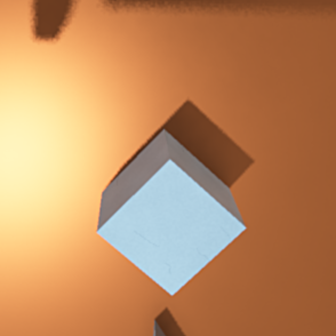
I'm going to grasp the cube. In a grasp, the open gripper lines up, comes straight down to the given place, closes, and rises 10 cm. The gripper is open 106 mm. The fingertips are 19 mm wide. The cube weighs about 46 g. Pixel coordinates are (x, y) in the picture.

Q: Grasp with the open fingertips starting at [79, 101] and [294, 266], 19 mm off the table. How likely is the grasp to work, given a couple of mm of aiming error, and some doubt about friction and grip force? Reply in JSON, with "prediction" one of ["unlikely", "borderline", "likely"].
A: {"prediction": "likely"}
